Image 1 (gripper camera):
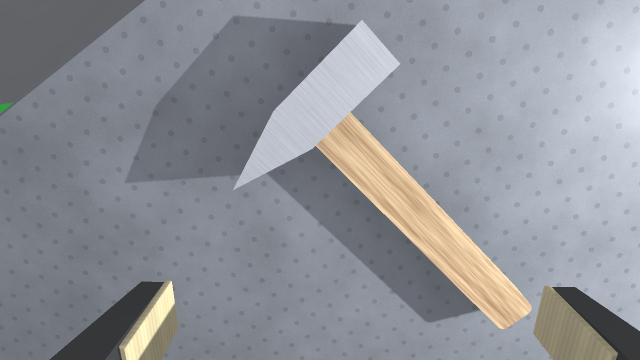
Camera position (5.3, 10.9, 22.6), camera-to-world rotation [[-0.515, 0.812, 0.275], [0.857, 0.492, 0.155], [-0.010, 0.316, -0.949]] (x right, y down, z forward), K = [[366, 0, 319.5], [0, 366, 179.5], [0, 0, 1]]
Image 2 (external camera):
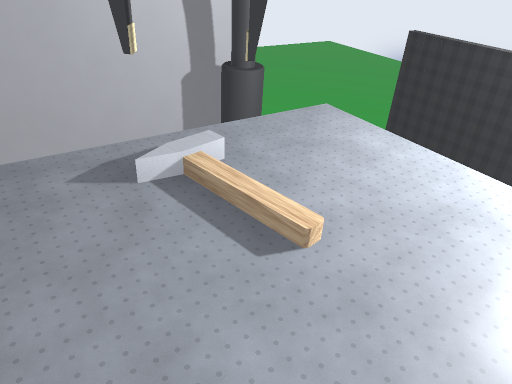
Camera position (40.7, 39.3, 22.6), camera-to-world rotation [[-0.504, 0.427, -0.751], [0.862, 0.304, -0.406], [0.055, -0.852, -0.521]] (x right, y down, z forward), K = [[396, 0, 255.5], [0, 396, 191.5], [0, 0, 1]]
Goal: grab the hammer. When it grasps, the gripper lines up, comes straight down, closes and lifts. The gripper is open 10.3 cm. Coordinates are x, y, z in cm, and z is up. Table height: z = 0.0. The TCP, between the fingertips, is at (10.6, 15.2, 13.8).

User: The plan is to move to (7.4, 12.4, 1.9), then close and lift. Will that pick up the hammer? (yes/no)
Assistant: yes

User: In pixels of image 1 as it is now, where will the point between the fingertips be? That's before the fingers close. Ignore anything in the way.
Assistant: (326, 106)
